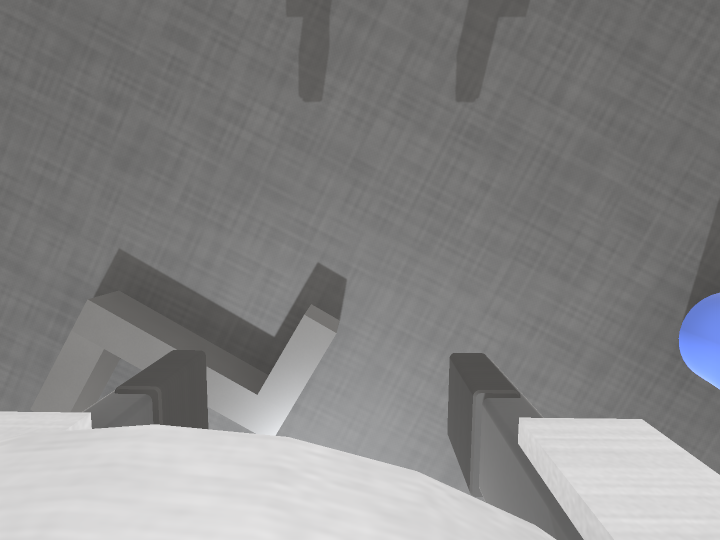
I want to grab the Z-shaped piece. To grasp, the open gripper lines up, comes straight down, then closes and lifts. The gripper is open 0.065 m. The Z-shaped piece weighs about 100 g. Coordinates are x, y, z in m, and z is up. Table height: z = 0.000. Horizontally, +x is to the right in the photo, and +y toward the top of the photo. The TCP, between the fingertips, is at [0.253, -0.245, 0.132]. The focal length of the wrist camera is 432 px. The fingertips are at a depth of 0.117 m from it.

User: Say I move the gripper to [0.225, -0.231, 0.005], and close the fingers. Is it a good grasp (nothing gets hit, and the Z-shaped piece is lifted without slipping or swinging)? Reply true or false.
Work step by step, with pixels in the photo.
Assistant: Open fingertips: [238, 277] and [354, 278]
Their height above the table: 0.005 m
Way in: clear.
Between the pads: nothing. They close 0.005 m to the side of it.
Answer: false

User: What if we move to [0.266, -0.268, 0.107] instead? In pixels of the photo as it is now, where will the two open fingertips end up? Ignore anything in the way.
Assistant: [275, 429] and [470, 431]

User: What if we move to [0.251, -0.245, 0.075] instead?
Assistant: [255, 336] and [417, 338]
